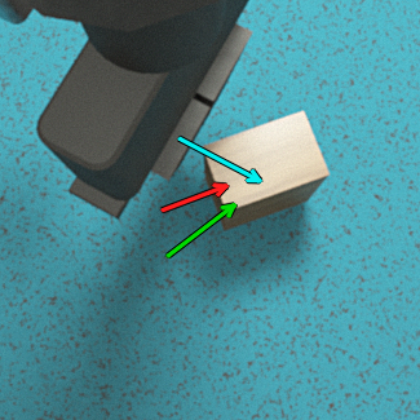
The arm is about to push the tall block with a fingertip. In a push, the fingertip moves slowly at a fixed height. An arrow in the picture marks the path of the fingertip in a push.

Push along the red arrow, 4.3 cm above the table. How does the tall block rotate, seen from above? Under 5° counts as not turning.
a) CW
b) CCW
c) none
c
